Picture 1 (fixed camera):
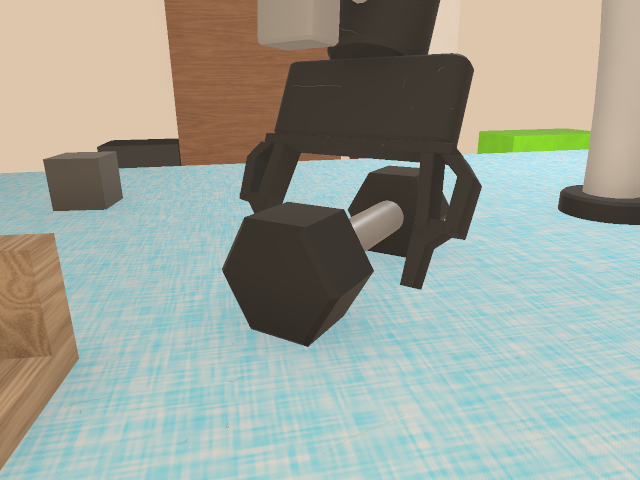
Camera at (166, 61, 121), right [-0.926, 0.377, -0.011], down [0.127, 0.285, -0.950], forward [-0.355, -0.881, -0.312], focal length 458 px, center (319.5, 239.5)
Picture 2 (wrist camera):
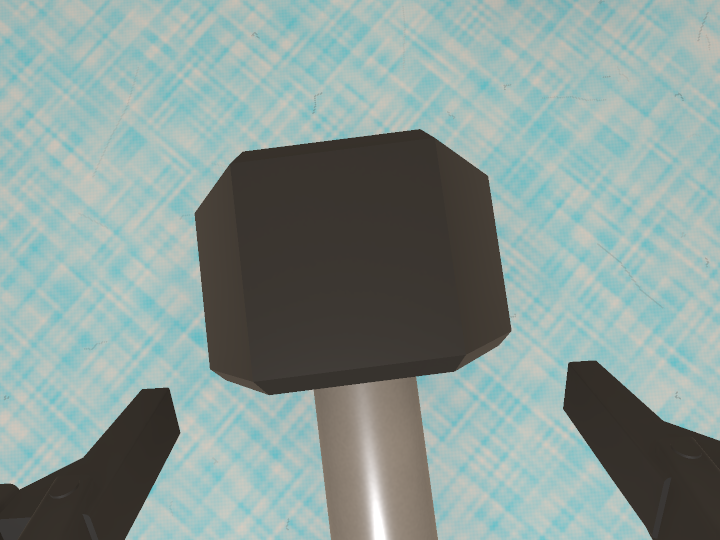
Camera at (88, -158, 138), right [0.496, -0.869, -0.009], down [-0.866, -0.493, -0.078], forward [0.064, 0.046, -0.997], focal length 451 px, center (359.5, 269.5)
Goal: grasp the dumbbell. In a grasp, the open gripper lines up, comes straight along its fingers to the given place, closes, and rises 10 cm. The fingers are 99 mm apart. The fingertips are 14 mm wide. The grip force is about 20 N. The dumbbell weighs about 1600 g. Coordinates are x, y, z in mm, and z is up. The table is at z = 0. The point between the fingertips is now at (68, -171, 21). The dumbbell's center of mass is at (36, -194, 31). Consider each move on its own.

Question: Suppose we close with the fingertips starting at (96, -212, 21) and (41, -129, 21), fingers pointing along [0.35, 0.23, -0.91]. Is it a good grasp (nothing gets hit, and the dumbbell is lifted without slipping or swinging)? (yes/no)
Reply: no

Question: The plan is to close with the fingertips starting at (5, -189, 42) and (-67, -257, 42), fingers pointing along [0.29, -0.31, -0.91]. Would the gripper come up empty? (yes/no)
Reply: yes
